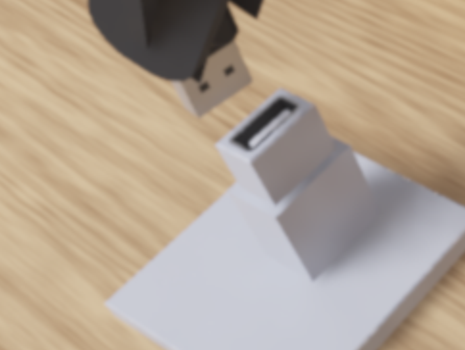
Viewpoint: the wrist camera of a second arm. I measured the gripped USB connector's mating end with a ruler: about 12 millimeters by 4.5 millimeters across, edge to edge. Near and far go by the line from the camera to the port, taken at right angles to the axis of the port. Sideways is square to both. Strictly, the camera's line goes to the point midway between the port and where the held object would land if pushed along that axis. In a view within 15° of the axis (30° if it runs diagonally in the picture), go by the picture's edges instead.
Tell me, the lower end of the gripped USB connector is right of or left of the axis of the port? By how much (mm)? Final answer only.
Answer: 4.6 mm left

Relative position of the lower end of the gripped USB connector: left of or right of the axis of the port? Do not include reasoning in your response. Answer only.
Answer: Left

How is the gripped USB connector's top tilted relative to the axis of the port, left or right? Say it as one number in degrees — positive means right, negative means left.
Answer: 3

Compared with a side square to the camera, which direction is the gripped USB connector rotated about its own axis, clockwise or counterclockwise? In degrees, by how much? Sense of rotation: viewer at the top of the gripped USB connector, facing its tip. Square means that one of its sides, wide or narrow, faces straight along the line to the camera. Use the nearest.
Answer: 19° counterclockwise

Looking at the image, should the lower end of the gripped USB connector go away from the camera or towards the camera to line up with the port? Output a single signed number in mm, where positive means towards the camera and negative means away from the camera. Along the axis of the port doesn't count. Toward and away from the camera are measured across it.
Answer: 3.3

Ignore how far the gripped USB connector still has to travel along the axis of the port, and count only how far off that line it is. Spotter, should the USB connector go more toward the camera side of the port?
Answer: Yes

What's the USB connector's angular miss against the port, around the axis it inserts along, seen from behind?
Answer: 7 degrees clockwise

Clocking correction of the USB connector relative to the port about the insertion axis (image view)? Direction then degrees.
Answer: CCW 7 deg
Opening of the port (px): (265, 123)
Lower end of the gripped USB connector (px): (219, 94)
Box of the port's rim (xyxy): [230, 96, 299, 150]
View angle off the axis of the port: 49°
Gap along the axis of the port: 7.7 mm
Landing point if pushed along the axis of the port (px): (236, 123)
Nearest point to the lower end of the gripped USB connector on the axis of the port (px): (249, 94)
